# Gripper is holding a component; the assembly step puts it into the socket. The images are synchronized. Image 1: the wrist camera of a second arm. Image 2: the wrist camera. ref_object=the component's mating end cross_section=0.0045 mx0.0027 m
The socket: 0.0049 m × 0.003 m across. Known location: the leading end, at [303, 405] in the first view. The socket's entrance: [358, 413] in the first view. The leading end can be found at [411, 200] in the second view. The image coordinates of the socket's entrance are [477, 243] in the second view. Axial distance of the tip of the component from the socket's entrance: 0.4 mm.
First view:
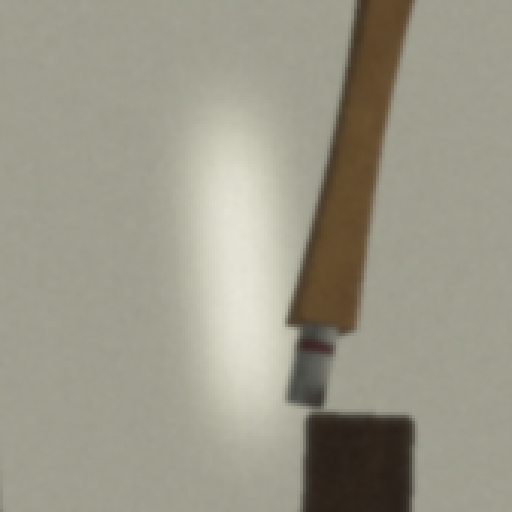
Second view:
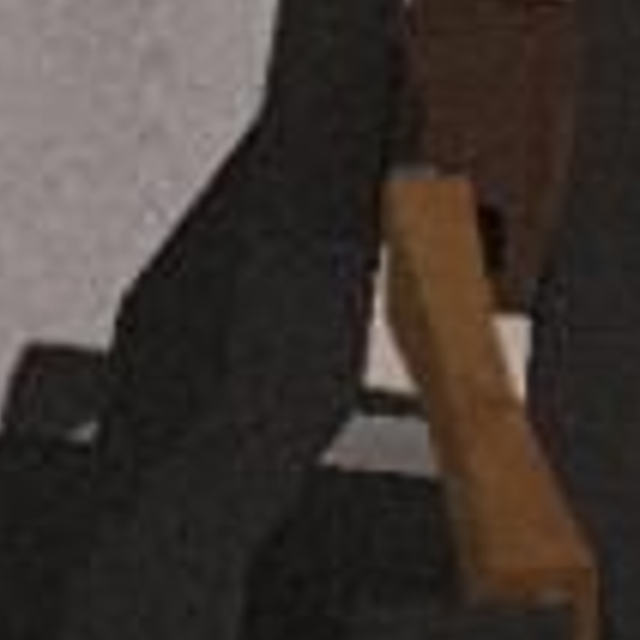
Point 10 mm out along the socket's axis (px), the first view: [363, 275]
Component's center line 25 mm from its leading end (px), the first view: [368, 85]
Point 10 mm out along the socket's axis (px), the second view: [476, 339]
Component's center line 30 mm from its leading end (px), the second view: [503, 525]
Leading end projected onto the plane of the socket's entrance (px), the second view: [411, 197]
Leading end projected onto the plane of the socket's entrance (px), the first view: [303, 411]
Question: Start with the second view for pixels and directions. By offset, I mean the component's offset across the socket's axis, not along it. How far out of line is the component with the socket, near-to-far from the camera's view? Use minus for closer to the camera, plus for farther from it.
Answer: -2.8 mm
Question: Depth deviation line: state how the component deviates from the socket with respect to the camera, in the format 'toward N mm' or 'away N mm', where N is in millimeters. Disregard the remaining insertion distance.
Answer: toward 2.8 mm
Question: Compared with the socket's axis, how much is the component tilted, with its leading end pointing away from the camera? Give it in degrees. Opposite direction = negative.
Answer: 0
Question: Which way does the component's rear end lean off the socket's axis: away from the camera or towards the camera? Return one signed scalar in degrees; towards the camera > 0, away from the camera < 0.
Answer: 0
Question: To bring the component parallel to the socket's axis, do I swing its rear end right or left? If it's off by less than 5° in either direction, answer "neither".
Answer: Left
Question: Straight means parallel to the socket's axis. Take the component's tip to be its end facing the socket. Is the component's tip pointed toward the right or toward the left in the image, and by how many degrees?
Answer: Toward the left, 9°
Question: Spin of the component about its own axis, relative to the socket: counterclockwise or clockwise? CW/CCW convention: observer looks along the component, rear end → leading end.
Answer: Counterclockwise
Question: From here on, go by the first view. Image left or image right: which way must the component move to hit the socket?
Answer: Image right
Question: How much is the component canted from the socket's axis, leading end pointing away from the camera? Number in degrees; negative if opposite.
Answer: -2
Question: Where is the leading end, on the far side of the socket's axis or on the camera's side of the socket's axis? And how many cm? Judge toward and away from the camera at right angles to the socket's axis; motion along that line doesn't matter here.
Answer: Far side, 0.23 cm
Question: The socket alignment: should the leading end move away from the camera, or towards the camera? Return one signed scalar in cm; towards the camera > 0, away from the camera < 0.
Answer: 0.23
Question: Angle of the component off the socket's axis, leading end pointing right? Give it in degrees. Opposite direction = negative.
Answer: -9
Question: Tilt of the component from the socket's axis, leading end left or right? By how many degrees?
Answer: Left, 9°
